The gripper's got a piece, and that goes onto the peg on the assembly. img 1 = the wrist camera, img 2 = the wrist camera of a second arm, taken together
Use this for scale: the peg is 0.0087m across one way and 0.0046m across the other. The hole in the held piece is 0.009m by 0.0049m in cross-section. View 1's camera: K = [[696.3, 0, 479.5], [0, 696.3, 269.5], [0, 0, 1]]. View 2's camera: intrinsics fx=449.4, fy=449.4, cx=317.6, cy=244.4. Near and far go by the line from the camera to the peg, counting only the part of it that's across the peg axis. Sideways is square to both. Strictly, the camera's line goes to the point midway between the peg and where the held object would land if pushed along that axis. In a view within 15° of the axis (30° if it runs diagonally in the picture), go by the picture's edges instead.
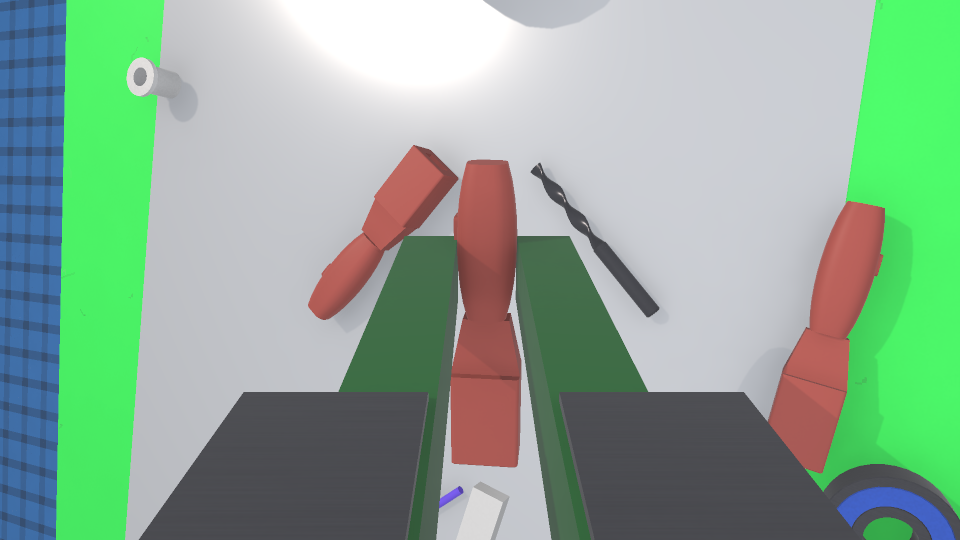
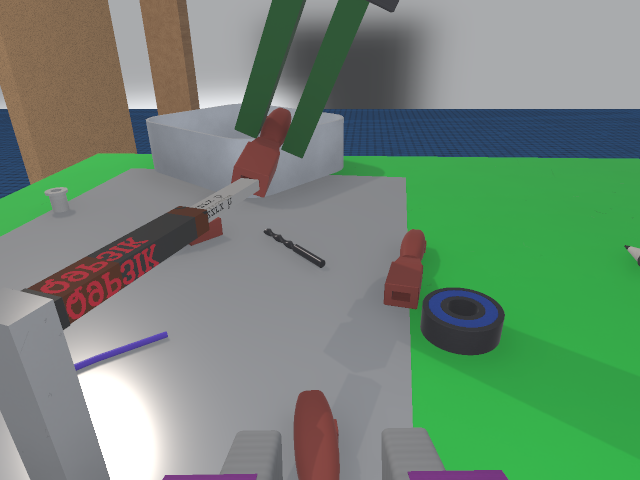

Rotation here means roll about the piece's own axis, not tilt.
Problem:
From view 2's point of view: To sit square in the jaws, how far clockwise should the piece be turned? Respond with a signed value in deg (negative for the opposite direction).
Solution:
+6
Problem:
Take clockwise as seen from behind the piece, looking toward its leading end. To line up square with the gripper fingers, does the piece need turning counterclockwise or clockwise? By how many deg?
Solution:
Counterclockwise, 6 degrees
